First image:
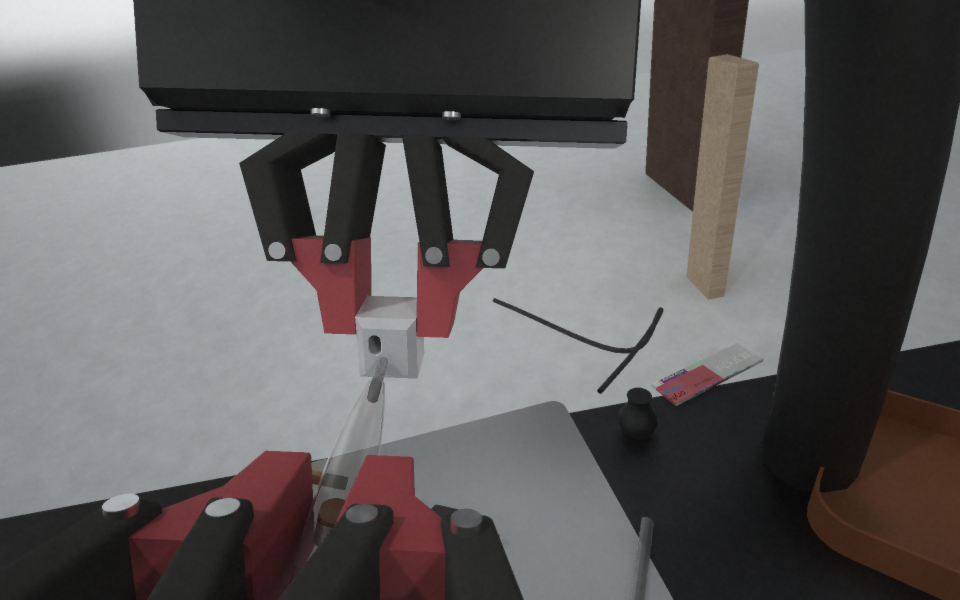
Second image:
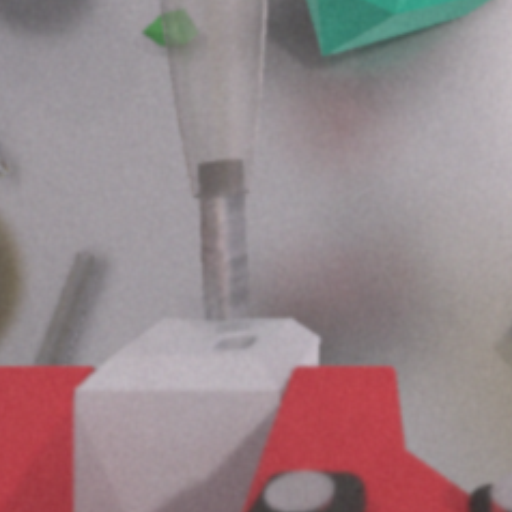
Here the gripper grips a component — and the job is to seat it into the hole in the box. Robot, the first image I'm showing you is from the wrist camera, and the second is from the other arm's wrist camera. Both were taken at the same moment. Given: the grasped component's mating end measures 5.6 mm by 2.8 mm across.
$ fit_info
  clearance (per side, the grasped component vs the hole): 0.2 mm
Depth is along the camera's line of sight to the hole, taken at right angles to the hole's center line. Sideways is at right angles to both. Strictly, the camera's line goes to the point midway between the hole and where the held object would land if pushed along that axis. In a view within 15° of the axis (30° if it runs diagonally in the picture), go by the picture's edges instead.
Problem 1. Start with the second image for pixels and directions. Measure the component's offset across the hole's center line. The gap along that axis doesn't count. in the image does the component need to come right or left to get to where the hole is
right

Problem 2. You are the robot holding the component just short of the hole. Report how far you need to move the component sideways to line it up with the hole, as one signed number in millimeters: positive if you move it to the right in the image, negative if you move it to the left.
+1 mm

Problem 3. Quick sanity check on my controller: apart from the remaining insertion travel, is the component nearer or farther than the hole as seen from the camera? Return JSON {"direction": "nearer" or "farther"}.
{"direction": "farther"}

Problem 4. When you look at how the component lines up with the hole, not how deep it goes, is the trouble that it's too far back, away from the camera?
Yes

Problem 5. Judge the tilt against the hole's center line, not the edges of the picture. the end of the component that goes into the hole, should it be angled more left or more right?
left

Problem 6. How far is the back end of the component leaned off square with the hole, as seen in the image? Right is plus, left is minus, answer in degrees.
-3°
